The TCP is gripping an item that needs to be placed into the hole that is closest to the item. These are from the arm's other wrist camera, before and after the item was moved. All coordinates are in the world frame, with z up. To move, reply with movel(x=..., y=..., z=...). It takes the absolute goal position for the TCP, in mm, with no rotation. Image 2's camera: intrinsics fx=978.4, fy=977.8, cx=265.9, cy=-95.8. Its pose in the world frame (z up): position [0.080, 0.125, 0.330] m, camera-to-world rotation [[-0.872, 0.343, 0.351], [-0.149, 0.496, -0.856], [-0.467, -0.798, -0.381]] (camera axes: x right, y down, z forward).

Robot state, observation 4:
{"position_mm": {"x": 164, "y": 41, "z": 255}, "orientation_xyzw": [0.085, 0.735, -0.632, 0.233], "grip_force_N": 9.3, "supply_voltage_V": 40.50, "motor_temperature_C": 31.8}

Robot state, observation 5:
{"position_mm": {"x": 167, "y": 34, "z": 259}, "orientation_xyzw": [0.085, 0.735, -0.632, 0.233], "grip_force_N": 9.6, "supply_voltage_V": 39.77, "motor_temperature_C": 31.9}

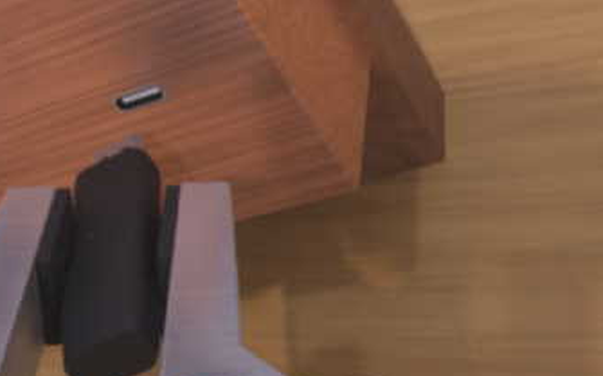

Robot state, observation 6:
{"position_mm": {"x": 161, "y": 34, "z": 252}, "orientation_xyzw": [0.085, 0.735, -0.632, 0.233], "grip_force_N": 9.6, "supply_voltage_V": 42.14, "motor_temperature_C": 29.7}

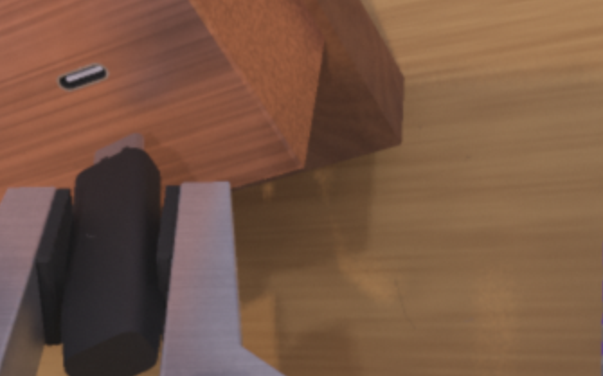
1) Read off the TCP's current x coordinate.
161
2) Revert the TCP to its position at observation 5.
movel(x=167, y=34, z=259)
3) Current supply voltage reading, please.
42.14 V
